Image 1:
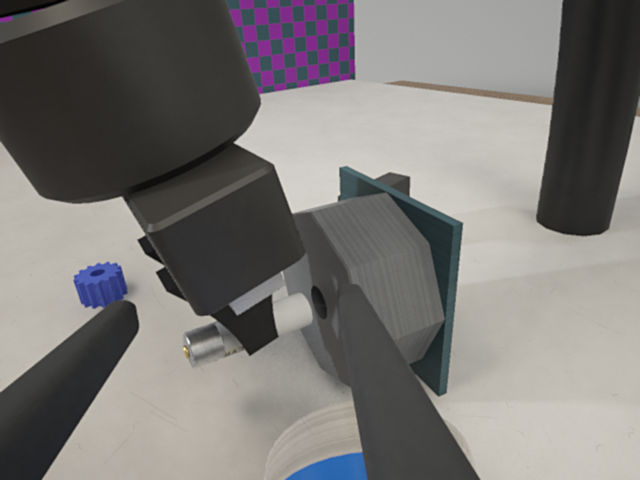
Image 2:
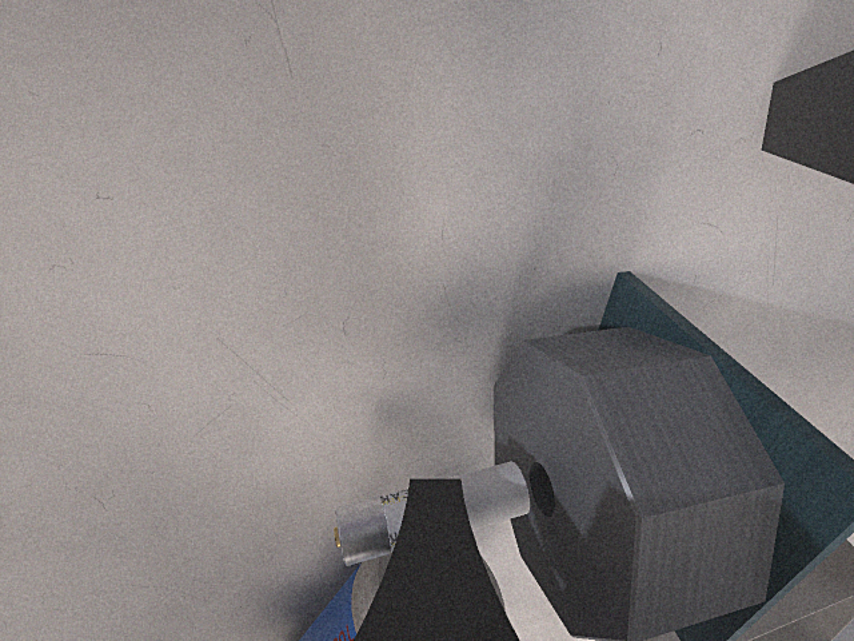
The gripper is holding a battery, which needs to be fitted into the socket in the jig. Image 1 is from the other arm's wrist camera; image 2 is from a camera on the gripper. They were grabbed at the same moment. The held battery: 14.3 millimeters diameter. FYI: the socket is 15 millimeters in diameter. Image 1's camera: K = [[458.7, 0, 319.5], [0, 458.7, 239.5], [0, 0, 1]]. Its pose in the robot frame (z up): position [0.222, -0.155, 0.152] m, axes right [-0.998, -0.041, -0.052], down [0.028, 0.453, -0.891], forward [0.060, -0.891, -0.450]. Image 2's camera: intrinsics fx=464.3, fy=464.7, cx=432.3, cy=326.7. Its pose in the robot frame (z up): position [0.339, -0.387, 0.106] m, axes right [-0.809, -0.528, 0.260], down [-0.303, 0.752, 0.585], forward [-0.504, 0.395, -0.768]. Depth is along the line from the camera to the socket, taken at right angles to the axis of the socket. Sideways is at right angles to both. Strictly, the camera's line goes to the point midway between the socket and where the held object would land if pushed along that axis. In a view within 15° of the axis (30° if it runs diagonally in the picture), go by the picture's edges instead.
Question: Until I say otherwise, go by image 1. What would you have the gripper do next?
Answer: Swing the battery's tail end 4° farther from the camera, pivoting on its tip. Move the battery 1.7 mm closer to the camera. Then slide it straight in.
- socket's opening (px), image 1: (318, 302)
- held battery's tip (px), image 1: (304, 308)
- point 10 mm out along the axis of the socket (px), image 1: (297, 309)
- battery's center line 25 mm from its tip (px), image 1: (249, 328)
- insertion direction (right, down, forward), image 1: [0.89, -0.25, 0.39]
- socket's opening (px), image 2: (541, 488)
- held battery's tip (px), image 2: (519, 486)
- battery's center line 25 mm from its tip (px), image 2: (433, 510)
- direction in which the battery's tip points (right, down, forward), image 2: [0.96, -0.18, 0.22]
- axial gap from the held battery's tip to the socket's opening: 6.3 mm
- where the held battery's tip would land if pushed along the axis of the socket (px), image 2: (540, 482)
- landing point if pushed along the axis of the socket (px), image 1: (317, 304)
